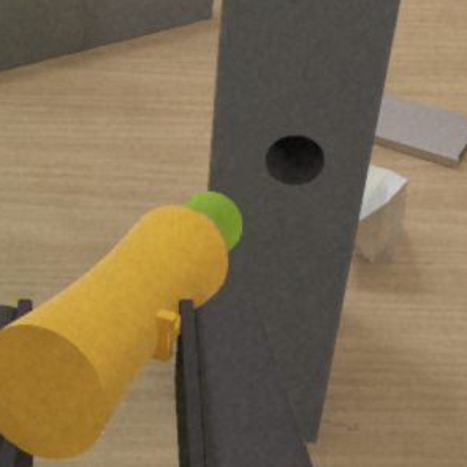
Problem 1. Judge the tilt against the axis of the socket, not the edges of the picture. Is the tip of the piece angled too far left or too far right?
Too far right

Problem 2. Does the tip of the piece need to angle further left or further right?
Further left

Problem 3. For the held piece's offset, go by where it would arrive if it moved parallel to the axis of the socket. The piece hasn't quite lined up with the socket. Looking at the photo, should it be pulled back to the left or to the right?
It should be pulled back to the right.

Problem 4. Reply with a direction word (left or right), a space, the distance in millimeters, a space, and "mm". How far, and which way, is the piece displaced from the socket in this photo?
left 8.8 mm

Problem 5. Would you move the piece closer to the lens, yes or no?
No

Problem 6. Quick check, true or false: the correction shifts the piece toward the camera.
False

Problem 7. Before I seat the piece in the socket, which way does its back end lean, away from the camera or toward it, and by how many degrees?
Toward the camera, by 16 degrees.

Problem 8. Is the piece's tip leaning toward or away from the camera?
It's leaning away from the camera.
